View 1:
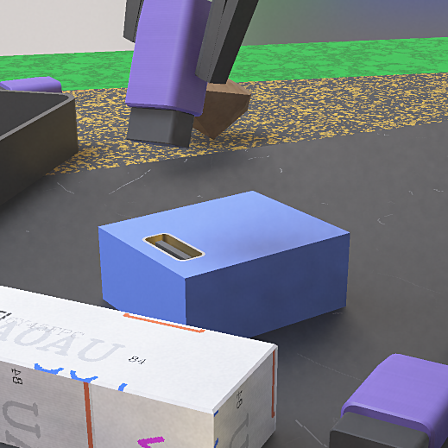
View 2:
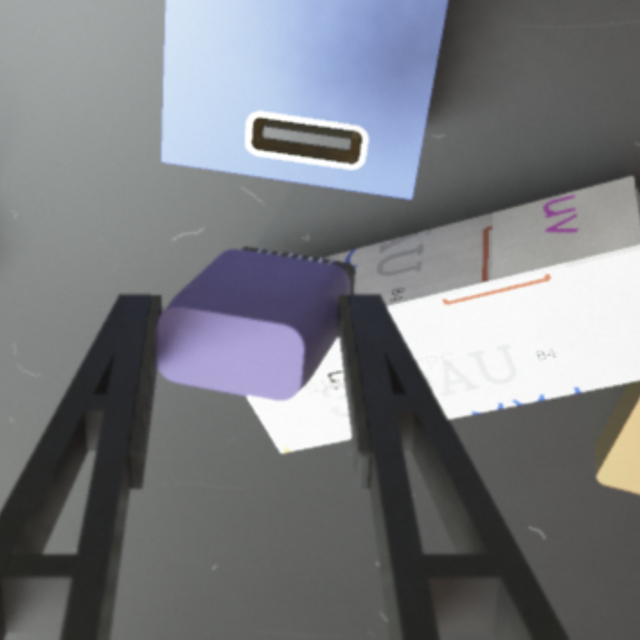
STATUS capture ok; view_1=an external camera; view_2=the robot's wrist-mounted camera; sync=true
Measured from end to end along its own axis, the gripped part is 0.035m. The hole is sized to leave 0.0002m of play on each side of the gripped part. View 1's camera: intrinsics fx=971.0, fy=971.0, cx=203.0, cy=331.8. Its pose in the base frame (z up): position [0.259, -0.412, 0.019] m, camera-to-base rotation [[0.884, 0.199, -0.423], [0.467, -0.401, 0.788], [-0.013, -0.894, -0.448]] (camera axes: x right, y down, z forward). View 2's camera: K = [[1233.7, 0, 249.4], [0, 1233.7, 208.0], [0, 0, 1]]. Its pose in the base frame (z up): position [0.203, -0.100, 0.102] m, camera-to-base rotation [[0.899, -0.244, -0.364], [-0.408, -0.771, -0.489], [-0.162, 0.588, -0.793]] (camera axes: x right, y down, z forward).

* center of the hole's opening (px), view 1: (173, 246)
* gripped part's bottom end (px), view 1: (156, 144)
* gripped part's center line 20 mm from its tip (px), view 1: (170, 63)
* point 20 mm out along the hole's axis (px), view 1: (171, 174)
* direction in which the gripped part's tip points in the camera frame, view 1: [-0.18, 0.98, 0.13]
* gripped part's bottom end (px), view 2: (295, 274)
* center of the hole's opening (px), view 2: (306, 140)
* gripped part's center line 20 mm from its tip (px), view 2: (260, 316)
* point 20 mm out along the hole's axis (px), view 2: (290, 208)
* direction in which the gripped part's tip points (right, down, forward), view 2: [0.29, -0.25, 0.92]
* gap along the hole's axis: 29.7 mm
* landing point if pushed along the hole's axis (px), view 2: (317, 168)
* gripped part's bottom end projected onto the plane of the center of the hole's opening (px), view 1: (160, 254)

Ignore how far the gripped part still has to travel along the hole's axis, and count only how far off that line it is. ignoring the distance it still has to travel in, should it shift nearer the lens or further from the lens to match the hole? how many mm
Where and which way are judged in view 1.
further from the lens, 5.1 mm

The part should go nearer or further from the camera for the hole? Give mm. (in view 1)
Further, 5.1 mm.

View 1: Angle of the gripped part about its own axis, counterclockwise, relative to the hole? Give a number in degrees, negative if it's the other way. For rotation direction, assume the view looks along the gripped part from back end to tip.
+5

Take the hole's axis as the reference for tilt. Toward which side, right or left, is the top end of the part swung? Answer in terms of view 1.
right

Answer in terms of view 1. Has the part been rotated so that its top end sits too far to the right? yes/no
yes

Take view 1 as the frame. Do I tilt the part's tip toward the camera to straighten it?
No.

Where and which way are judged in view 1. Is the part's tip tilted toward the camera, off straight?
Yes.
